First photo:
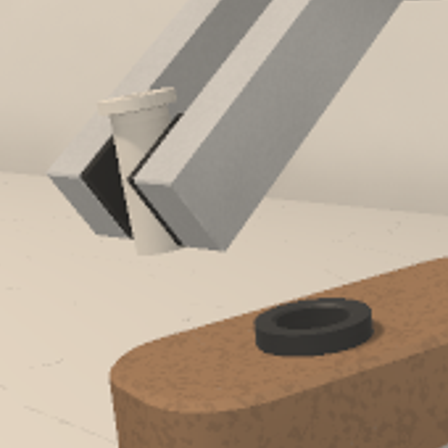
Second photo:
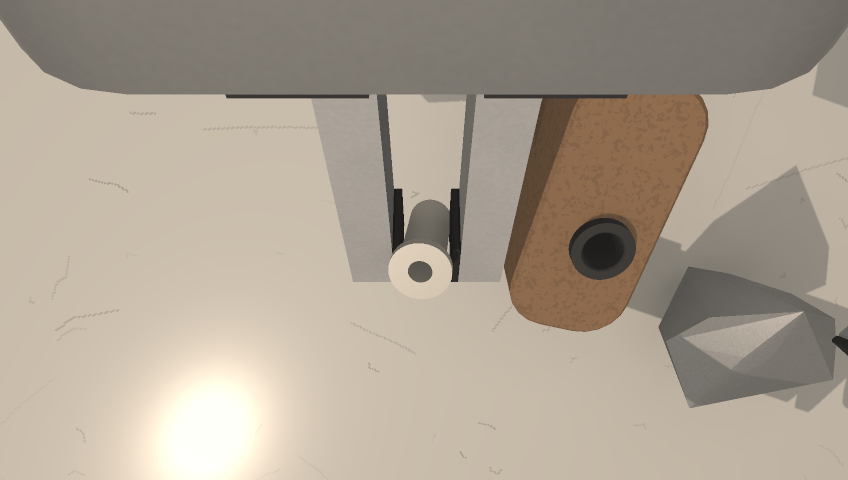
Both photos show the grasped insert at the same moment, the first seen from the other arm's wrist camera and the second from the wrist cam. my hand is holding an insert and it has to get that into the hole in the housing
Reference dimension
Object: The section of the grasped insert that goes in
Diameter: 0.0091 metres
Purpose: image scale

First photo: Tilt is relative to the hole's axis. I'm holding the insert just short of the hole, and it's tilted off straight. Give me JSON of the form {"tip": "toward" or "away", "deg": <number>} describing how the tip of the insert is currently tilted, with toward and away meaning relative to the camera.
{"tip": "toward", "deg": 4}

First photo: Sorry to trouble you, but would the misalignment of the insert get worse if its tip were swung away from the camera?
No

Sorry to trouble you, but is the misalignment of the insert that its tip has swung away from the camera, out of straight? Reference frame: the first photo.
No

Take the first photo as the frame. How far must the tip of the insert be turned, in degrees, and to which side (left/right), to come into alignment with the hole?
4 degrees, left

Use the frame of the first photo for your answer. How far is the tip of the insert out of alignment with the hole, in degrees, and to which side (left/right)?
4 degrees, right

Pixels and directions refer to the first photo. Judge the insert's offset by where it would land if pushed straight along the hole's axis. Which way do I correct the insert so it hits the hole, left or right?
right

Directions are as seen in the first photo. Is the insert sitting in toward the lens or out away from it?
out

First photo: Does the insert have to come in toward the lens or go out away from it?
in
